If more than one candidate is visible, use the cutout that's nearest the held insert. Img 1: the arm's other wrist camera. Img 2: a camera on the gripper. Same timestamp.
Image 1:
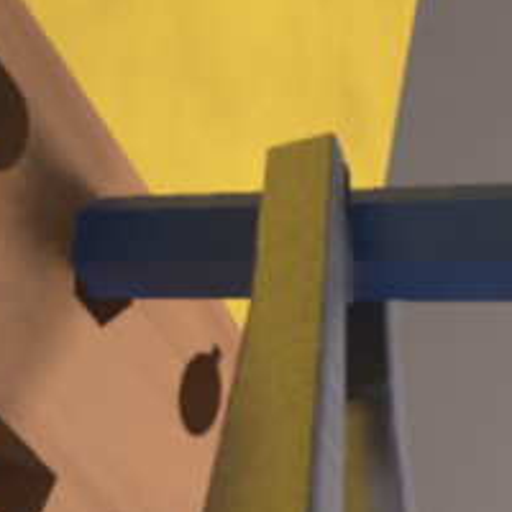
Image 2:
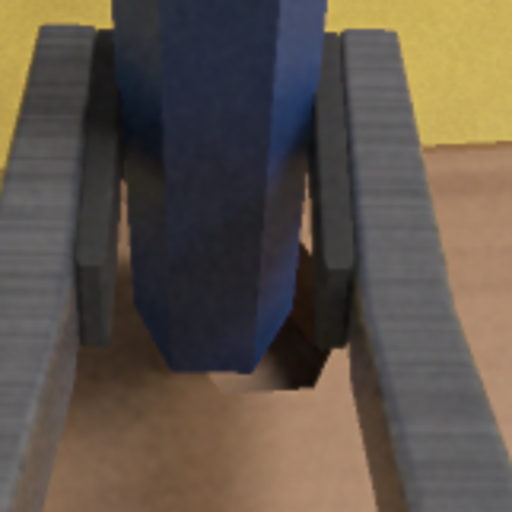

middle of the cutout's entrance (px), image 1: (107, 269)
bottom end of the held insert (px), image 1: (100, 246)
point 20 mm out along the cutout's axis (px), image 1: (217, 271)
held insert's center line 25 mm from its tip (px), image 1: (243, 245)
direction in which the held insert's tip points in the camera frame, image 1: [-0.91, 0.03, 0.41]
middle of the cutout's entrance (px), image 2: (262, 314)
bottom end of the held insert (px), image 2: (213, 306)
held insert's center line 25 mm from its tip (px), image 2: (215, 196)
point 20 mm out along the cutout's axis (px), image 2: (269, 234)
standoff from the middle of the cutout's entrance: 0.001 m
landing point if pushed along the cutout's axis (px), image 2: (213, 311)
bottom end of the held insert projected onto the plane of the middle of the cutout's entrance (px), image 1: (94, 246)
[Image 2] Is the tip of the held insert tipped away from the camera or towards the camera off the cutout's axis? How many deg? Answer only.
1 degree towards
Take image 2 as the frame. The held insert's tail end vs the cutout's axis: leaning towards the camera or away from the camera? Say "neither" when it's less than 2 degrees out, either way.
neither
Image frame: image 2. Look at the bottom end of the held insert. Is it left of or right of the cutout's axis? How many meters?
0.005 m left
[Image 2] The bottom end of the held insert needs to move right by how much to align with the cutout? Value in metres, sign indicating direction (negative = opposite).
0.005
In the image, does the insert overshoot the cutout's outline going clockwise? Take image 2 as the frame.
Yes.
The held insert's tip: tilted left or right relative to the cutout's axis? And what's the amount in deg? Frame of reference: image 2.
0 degrees
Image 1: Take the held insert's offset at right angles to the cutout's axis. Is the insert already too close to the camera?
Yes
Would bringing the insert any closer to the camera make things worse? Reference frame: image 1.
Yes
